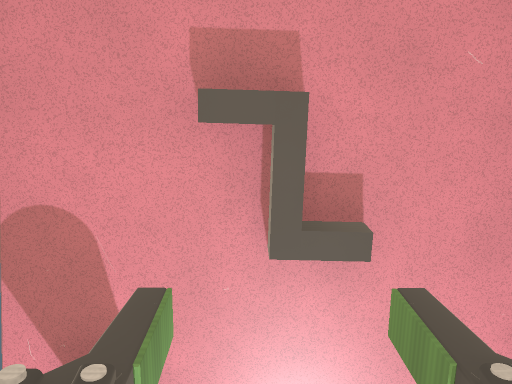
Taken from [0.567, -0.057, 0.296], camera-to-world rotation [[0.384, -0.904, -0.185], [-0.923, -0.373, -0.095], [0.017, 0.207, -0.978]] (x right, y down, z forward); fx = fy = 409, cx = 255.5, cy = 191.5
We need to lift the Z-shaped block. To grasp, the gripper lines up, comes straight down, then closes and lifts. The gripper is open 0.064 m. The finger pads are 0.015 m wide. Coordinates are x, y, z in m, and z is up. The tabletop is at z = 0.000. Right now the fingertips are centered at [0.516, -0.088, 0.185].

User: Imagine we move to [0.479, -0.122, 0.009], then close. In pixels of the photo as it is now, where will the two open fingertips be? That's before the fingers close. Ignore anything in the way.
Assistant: [242, 252] and [328, 252]

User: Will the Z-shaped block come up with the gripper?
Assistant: No.
